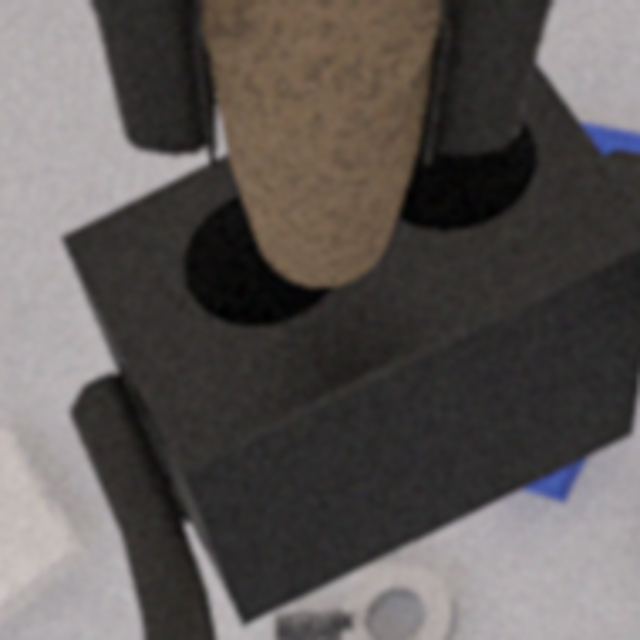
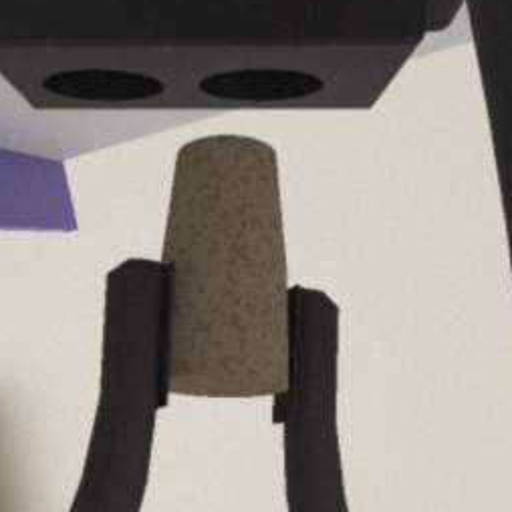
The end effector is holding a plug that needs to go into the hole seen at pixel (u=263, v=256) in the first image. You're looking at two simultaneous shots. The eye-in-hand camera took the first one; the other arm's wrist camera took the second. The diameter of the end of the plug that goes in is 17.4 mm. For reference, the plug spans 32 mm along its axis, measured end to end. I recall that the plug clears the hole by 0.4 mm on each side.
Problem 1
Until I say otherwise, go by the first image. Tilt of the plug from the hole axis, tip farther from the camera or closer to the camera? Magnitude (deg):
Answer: 14° farther
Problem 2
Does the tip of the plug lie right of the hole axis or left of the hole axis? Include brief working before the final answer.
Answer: Tip at (323, 219), hole at (263, 256)
Gap along the axis ≈ 11.6 mm
Pushed straight in, it lands at (336, 295)
Its miss has a component of 63.4 px right
Scale that way ≈ 9.22 px/mm
Offset = 63.4 / 9.22 = 6.9 mm
Final answer: Right
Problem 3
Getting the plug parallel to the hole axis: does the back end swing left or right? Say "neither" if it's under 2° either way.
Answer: Left
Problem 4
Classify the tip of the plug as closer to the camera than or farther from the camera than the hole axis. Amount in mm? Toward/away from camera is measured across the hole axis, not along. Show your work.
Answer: The first image: tip at (323, 219), hole at (263, 256)
The second image: tip at (226, 157), hole at (260, 86)
Let g be the gap along the axis, d the offset away from the first image's camera, and s the offset to the right in the first image
s ≈ 6.9 mm
In the first image it looks 1.9 mm out along the axis: 0.65 g + 0.76 d - 0.02 s = 1.9
In the second image it looks 9.1 mm out along the axis: 0.97 g + 0.23 d - 0.07 s = 9.1
Solving: g = 11.6 mm, d = -7.2 mm
Final answer: 7.2 mm closer
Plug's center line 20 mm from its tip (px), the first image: (321, 102)
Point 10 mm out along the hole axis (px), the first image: (248, 190)
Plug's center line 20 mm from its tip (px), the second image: (222, 297)
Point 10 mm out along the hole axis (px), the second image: (258, 156)
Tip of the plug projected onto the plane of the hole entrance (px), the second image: (229, 69)
